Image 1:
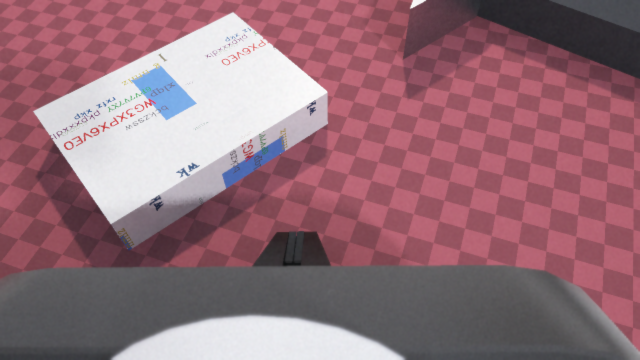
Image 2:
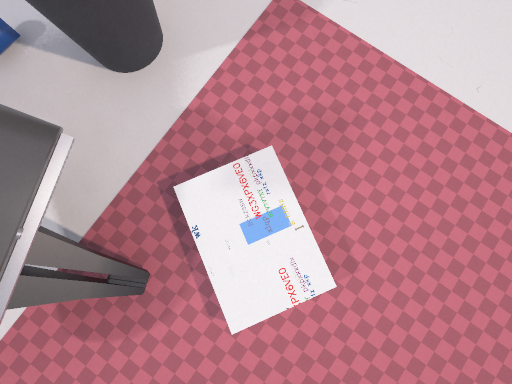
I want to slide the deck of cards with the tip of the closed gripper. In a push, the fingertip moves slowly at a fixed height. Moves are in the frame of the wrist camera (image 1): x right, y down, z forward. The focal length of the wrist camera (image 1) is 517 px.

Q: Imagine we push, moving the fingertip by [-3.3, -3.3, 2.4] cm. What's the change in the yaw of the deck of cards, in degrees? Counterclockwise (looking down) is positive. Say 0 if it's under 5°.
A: 0

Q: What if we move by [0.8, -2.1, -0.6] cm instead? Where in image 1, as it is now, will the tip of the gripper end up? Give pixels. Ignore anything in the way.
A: [321, 172]
